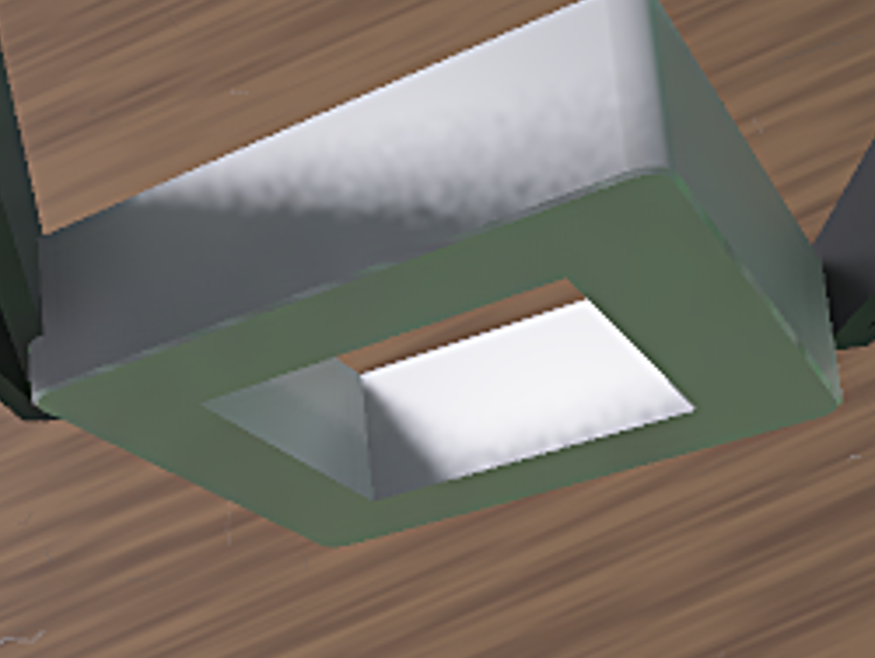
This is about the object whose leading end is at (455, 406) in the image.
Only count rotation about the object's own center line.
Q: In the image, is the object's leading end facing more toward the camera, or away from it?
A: toward
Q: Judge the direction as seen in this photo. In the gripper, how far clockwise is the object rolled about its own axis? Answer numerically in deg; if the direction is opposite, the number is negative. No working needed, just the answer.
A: -31
